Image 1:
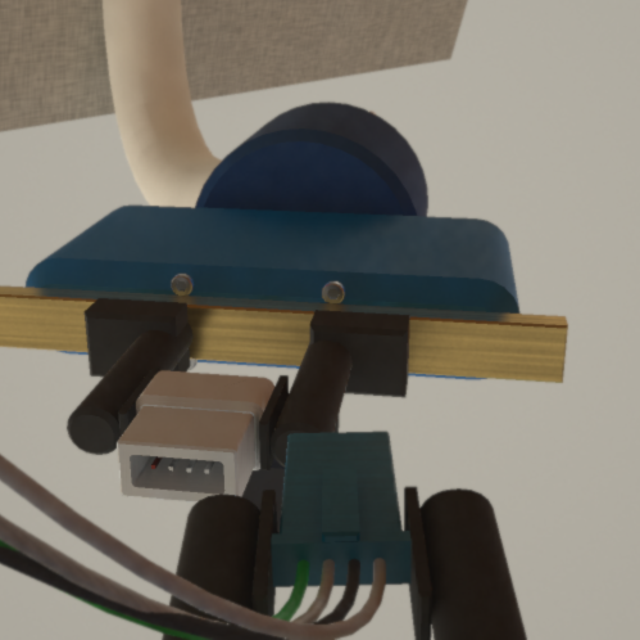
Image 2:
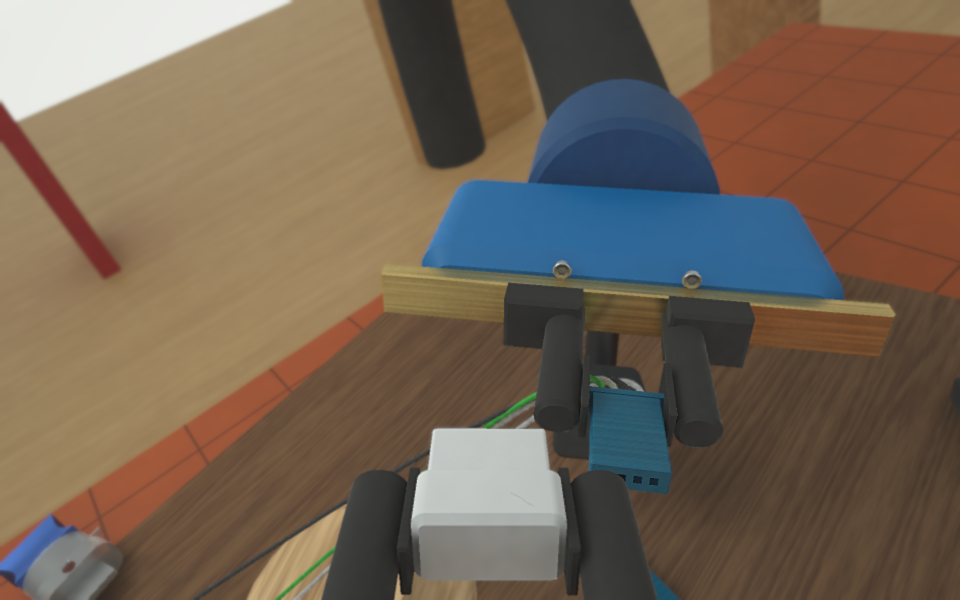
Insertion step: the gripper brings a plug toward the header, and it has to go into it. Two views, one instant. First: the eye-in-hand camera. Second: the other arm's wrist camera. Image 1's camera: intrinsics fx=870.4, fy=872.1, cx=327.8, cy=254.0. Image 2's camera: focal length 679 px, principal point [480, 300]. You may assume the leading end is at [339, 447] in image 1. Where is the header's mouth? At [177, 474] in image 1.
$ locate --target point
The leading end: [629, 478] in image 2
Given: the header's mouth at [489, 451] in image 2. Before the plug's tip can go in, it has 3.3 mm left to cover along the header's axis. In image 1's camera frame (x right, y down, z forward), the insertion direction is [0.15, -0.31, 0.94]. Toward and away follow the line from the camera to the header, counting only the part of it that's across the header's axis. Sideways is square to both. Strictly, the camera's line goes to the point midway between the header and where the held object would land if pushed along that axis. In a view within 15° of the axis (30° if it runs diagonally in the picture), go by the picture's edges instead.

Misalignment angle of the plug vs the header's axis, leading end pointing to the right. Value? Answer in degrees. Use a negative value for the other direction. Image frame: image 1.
-7

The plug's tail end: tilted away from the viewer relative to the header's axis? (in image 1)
no

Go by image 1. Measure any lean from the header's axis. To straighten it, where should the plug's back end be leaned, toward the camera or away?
It should be leaned away from the camera.

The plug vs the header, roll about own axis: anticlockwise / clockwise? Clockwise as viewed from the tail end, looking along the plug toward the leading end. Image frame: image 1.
anticlockwise

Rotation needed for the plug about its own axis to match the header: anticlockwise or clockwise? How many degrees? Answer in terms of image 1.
clockwise, 2°

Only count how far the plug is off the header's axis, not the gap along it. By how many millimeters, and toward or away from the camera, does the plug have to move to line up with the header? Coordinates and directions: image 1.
18.1 mm away from the camera.

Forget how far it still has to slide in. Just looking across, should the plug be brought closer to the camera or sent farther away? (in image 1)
farther away
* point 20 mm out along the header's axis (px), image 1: [132, 553]
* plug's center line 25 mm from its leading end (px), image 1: [341, 550]
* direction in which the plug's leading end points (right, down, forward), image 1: [0.00, -0.29, 0.96]
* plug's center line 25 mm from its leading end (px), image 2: [624, 407]
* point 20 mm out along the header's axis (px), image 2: [489, 389]
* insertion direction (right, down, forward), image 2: [-0.01, 0.43, -0.90]
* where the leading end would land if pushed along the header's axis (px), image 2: [633, 491]
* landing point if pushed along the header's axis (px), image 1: [341, 436]

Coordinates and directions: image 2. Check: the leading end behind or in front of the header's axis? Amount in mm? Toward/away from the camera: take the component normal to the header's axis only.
behind, 13.2 mm

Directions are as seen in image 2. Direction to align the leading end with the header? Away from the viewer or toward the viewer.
toward
